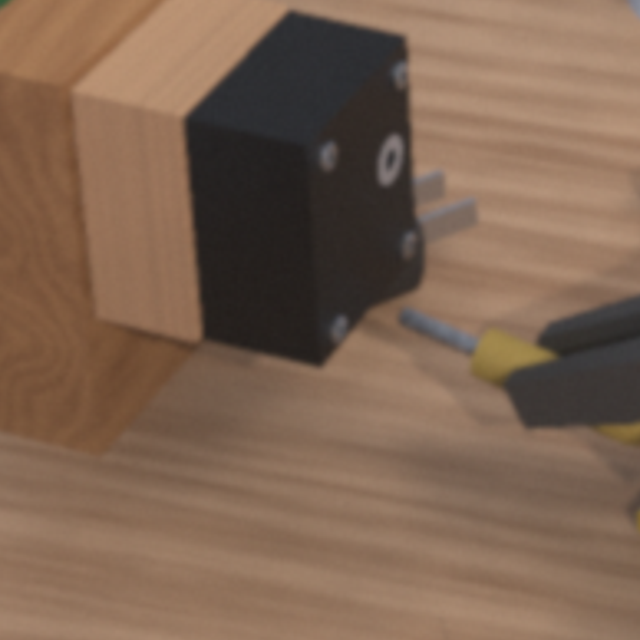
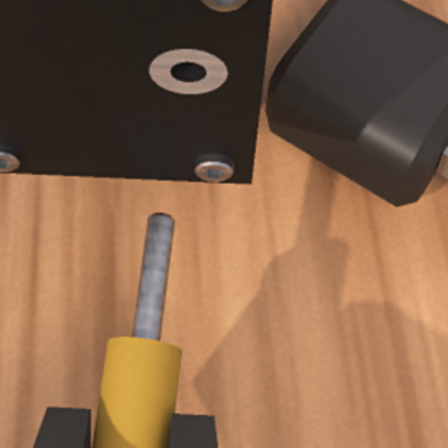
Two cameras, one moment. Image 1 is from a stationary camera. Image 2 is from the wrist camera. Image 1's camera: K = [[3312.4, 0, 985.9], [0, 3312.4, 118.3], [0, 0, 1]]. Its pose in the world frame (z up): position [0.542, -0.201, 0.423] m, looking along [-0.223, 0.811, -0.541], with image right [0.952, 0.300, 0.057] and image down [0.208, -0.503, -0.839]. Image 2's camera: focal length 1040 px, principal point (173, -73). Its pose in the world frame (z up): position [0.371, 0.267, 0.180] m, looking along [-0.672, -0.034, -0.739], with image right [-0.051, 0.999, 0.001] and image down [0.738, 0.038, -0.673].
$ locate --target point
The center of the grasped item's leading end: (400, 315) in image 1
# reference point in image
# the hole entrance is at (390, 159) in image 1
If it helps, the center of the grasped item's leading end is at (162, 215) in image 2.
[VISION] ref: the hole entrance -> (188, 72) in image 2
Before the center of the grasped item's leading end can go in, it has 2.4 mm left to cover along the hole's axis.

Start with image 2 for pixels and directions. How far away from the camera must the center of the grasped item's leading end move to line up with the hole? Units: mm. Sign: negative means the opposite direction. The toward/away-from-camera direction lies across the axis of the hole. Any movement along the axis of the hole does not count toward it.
-33

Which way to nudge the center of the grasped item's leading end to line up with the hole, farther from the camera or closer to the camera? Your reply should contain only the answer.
closer

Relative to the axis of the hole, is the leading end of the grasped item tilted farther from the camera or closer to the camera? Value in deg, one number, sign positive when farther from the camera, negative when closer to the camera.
-10

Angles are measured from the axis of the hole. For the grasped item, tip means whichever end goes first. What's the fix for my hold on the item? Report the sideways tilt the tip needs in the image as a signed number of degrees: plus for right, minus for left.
-4°

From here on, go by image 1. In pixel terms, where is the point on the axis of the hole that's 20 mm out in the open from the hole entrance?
(488, 182)

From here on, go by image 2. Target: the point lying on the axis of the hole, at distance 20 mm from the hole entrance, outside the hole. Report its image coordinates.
(180, 223)

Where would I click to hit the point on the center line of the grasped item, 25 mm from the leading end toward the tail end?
(137, 402)

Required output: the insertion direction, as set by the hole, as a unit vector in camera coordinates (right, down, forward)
[0.05, -0.74, 0.67]

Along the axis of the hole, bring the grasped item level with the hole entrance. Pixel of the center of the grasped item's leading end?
(163, 200)

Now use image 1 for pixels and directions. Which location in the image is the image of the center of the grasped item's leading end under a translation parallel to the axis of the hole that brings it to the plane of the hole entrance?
(389, 312)

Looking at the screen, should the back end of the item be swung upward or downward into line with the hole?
upward
